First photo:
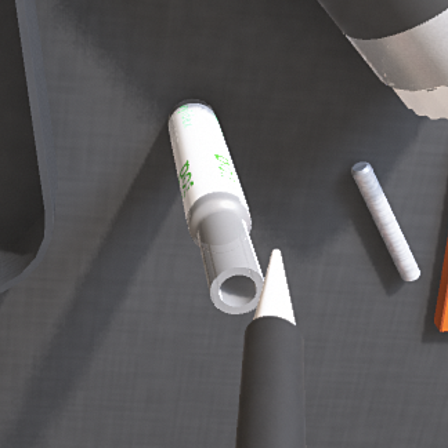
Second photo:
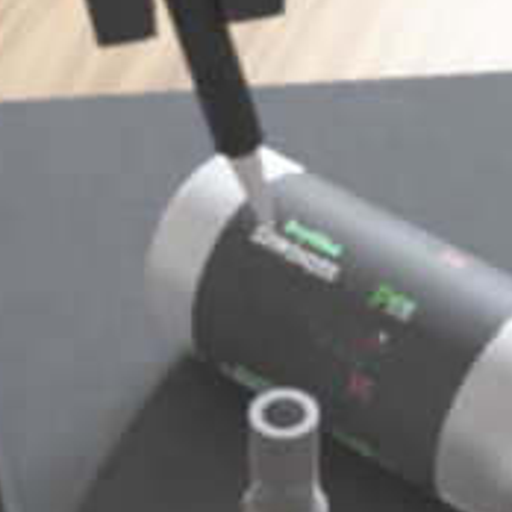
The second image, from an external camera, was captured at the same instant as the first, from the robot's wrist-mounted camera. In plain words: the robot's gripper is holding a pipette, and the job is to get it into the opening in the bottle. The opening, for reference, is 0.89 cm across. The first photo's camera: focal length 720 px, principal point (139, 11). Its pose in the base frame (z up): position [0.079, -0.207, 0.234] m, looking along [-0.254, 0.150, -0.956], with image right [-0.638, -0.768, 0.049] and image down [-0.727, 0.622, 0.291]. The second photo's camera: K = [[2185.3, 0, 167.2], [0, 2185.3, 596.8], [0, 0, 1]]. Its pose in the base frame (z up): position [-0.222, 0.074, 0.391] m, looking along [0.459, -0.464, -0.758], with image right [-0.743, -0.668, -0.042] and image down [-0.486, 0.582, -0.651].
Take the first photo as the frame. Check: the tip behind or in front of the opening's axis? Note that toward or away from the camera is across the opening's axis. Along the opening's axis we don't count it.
in front
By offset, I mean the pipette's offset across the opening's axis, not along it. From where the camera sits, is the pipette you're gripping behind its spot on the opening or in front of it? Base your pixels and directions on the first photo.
In front
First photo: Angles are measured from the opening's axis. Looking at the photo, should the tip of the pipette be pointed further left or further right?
It should be pointed further left.
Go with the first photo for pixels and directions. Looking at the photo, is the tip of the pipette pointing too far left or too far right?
It's pointing too far right.
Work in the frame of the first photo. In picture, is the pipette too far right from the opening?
Yes
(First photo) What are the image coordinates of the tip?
(276, 252)
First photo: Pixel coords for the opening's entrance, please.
(237, 290)
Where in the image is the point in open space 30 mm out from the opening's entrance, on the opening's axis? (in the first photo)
(265, 392)
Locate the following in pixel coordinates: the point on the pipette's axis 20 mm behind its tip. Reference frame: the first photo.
(274, 324)
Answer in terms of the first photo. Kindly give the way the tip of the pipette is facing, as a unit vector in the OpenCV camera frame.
[0.19, -0.29, 0.94]
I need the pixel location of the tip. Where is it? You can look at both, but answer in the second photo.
(270, 231)
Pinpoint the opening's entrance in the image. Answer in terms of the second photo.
(284, 413)
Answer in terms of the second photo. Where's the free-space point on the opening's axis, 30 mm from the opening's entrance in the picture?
(283, 296)
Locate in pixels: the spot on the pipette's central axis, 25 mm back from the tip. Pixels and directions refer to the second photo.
(237, 135)
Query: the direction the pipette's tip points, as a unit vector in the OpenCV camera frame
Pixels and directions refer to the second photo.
[0.28, 0.59, 0.75]
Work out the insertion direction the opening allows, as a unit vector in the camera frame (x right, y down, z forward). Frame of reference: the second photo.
[0.04, 0.65, 0.76]
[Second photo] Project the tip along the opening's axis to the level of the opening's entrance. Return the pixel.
(271, 320)
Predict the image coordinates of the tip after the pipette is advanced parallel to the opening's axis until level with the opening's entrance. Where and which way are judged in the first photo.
(252, 190)
